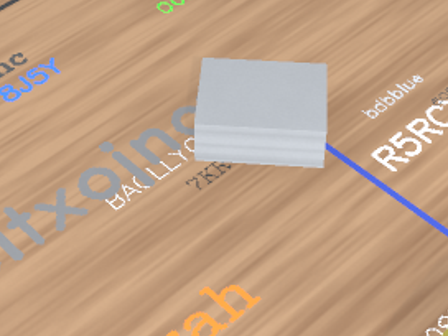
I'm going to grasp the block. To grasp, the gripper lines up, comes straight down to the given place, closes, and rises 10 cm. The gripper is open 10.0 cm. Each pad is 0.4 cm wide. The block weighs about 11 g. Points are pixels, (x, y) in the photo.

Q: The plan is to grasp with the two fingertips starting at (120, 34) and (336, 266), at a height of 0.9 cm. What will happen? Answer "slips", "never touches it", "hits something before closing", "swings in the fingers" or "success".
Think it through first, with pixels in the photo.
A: Way in: clear.
The fingers overlap it by 0.5 cm from their tips.
They meet a corner or a slope.
That's too steep for friction to hold.
Answer: slips
